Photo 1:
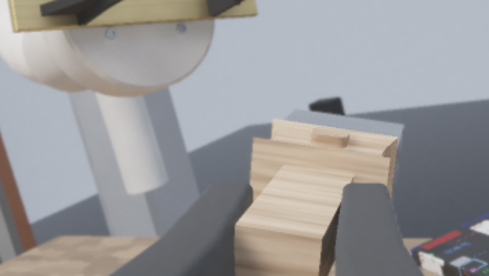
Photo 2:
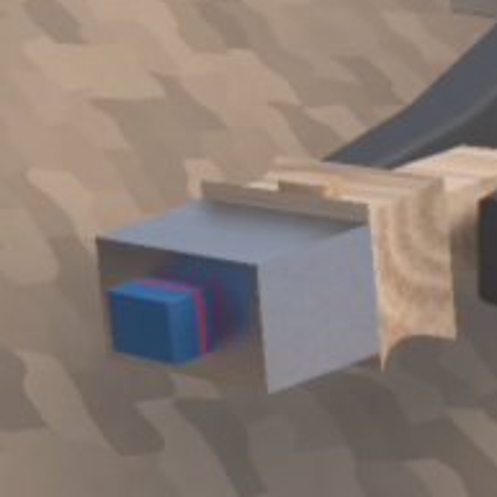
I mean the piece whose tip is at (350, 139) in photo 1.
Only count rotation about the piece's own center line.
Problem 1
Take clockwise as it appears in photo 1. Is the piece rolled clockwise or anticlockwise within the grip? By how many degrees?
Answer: 6.3° clockwise
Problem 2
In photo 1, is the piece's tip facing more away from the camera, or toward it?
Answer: Away
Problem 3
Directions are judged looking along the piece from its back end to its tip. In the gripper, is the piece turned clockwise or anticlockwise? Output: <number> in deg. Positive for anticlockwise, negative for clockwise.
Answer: -6.3
